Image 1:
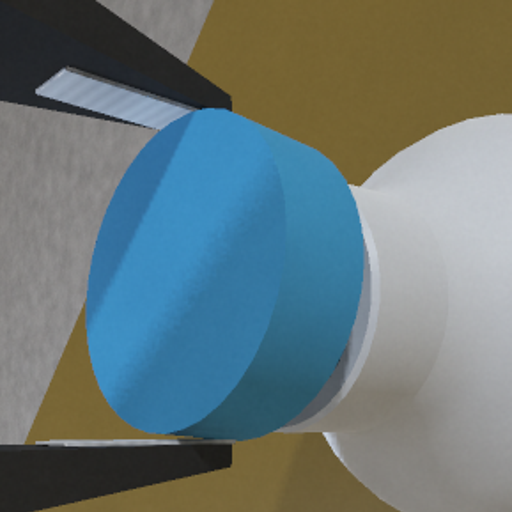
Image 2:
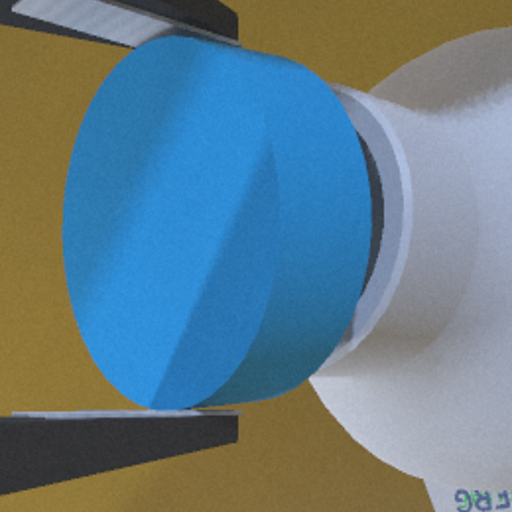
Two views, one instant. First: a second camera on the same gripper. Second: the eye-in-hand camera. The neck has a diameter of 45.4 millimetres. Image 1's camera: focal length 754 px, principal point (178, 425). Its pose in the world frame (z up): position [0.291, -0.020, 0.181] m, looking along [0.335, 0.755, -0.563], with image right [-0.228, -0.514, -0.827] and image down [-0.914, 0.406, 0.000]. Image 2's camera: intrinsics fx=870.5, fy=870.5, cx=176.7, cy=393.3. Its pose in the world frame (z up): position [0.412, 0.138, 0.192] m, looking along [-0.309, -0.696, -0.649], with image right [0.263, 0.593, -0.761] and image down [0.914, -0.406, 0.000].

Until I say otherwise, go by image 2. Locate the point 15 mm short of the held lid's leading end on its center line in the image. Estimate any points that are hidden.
(161, 230)
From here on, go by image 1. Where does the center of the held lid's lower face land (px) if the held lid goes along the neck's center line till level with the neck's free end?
(281, 297)
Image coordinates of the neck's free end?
(277, 305)
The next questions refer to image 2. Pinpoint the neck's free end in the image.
(285, 230)
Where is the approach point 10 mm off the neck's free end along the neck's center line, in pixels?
(239, 222)
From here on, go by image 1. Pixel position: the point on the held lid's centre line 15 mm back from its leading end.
(176, 275)
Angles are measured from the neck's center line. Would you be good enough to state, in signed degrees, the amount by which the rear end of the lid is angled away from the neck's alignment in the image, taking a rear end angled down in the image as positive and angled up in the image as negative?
-5°
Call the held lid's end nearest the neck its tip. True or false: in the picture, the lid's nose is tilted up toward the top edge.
False
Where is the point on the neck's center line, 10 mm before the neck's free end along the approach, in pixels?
(233, 300)
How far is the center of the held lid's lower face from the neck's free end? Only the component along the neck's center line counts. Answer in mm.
8.3 mm
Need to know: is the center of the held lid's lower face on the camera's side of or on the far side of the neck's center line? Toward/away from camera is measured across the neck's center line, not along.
Camera's side
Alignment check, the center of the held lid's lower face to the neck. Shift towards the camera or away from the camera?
Away
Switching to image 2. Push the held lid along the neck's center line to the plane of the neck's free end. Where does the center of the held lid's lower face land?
(279, 239)
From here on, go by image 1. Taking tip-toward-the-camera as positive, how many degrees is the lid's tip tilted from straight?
-2 degrees
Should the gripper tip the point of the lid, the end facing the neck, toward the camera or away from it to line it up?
Toward the camera
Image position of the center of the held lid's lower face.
(245, 293)
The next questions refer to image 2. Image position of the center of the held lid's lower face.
(241, 233)
